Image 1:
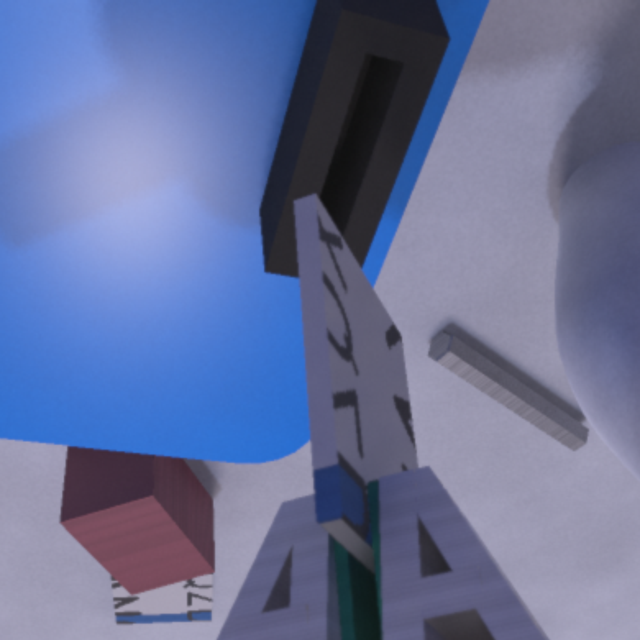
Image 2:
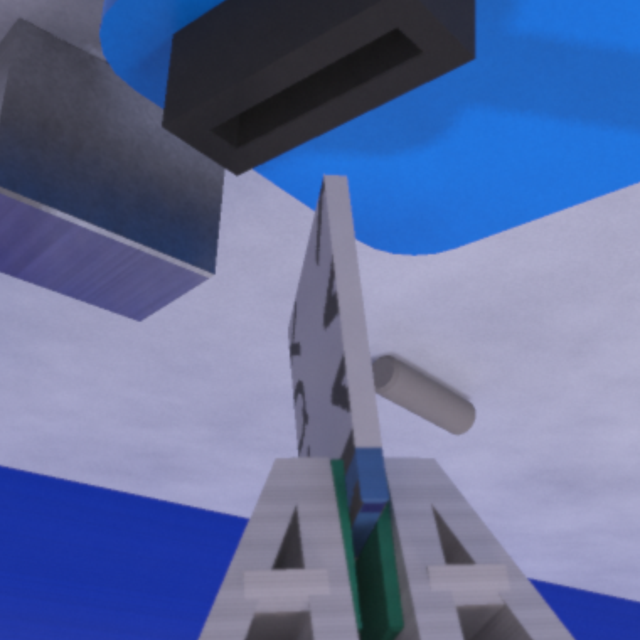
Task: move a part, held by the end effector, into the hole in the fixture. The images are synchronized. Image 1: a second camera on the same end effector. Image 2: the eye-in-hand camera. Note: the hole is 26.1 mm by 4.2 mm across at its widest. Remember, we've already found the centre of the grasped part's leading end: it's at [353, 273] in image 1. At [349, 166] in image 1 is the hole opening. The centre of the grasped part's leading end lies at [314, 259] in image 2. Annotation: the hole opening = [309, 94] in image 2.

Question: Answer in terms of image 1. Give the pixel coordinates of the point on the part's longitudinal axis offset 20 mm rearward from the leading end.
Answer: [371, 447]
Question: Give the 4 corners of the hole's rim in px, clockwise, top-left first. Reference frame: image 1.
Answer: [366, 53], [404, 63], [334, 260], [301, 253]
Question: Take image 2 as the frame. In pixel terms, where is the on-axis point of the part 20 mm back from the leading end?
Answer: [332, 436]
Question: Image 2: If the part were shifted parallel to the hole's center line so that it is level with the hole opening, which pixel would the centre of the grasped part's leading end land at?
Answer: [322, 101]
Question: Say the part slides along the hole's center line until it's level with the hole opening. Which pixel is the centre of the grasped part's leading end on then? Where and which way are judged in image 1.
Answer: [334, 166]
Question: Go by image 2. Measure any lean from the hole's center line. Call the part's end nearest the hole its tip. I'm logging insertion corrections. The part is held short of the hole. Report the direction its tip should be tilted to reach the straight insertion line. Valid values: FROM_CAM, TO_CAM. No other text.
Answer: TO_CAM
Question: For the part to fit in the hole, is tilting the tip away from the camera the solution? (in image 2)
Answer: No
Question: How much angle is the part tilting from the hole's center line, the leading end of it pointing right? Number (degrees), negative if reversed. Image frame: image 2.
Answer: -7
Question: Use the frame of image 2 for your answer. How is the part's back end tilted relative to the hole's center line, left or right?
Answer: right
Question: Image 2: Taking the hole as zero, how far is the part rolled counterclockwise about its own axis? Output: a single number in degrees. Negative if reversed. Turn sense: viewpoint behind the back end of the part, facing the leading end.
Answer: 40
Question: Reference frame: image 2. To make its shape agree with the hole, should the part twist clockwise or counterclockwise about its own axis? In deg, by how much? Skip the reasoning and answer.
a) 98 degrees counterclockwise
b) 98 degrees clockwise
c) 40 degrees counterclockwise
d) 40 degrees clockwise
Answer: d
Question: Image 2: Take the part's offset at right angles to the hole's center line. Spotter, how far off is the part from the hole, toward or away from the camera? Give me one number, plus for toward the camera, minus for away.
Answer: -1.0 mm
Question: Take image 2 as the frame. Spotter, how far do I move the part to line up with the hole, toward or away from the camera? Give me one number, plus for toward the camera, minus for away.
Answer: +1.0 mm
